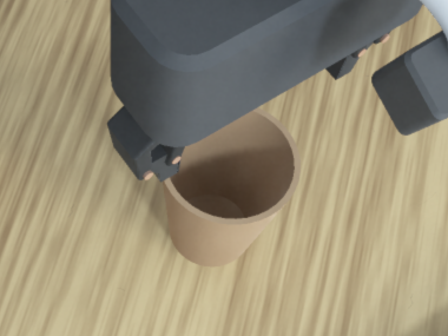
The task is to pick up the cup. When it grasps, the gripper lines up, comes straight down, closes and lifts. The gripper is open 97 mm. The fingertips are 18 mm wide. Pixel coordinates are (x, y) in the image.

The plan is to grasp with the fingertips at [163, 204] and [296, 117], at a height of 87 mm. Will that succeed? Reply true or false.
true
